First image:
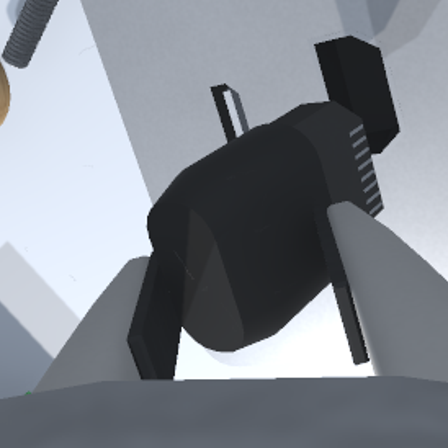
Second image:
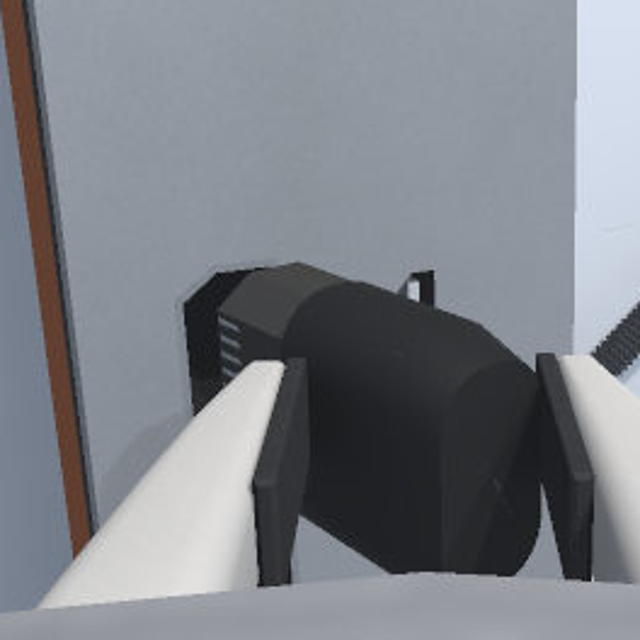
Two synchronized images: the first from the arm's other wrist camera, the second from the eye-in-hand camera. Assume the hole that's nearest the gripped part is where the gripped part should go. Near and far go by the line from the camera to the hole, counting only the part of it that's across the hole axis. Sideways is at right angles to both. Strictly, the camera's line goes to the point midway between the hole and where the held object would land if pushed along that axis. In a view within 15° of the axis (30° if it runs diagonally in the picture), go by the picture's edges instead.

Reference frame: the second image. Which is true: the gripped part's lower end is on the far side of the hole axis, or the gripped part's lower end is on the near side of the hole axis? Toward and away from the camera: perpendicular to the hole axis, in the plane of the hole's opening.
near side
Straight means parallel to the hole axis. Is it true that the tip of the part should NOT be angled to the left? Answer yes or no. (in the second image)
yes
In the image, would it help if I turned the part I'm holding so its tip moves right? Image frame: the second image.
Yes
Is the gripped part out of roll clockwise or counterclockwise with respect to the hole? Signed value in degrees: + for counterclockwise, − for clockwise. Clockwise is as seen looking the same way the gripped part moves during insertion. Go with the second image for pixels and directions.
-1
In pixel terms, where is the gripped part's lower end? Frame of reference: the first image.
(345, 164)
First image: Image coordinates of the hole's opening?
(359, 96)
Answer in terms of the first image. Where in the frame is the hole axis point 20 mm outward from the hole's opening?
(333, 136)
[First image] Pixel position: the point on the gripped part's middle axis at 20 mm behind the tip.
(265, 225)
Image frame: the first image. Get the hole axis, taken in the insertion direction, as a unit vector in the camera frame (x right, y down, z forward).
[0.31, -0.37, 0.88]
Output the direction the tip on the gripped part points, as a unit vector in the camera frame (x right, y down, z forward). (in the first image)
[0.60, -0.40, 0.69]
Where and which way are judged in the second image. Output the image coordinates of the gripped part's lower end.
(262, 364)
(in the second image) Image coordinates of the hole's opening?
(232, 356)
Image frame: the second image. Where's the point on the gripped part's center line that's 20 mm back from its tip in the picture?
(385, 425)
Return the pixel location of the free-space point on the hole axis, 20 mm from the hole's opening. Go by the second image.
(270, 422)
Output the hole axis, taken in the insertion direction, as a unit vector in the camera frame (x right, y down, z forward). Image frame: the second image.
[-0.33, -0.27, 0.90]
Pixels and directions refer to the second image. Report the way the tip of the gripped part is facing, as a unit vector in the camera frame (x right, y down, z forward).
[-0.63, -0.21, 0.74]
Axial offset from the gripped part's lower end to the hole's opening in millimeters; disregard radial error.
17 mm
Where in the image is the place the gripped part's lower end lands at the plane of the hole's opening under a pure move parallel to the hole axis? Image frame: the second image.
(230, 312)
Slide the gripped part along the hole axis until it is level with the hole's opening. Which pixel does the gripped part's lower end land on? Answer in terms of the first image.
(366, 127)
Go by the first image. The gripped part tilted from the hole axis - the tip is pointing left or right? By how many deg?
14° right
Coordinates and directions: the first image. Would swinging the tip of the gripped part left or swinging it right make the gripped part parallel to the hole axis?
left
